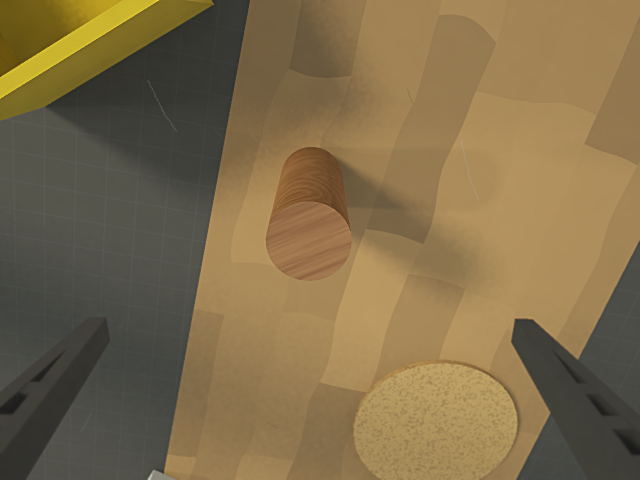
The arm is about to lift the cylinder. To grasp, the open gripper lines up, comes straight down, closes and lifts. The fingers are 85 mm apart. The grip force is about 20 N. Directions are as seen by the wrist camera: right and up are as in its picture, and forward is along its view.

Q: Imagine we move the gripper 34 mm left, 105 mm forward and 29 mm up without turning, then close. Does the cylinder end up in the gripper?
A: No.
